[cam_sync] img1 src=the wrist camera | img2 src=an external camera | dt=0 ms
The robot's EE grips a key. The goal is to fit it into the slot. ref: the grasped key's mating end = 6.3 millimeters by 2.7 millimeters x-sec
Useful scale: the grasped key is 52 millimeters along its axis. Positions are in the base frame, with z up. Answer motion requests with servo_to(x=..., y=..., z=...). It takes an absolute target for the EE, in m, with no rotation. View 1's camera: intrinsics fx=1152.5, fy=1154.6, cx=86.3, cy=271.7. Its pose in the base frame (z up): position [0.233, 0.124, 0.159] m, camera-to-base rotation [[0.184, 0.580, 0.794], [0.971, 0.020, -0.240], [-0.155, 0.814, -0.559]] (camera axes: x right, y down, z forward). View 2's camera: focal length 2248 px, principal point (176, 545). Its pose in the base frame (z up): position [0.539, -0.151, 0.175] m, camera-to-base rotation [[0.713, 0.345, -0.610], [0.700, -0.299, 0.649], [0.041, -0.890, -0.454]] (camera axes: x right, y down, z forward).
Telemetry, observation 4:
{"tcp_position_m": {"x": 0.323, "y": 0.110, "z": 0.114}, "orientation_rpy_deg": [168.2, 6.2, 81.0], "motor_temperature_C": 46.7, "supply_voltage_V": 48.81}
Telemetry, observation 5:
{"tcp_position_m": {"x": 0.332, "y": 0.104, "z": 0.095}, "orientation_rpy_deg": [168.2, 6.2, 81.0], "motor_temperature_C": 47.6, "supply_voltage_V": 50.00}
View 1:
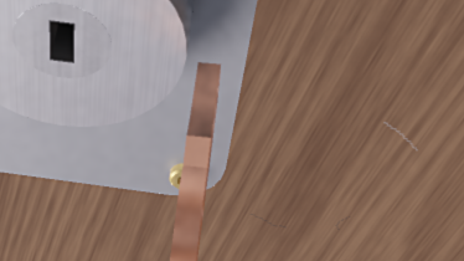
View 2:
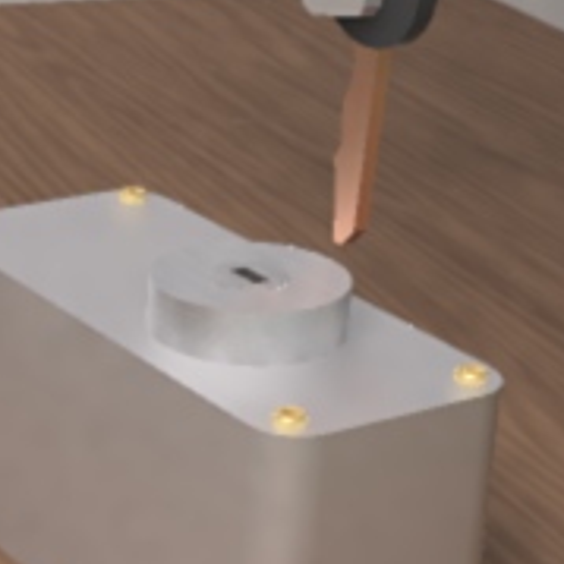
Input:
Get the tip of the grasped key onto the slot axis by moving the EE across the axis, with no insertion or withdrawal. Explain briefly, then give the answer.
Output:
Now at {"x": 0.332, "y": 0.104, "z": 0.095}
Move by {"x": -0.003, "y": -0.018, "z": 0.000}
x: 0.332 - 0.003 = 0.329
y: 0.104 - 0.018 = 0.086
z: 0.095 + 0.000 = 0.095
Answer: servo_to(x=0.329, y=0.086, z=0.095)

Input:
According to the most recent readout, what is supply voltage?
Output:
50.00 V

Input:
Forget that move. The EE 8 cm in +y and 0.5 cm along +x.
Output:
servo_to(x=0.337, y=0.184, z=0.095)
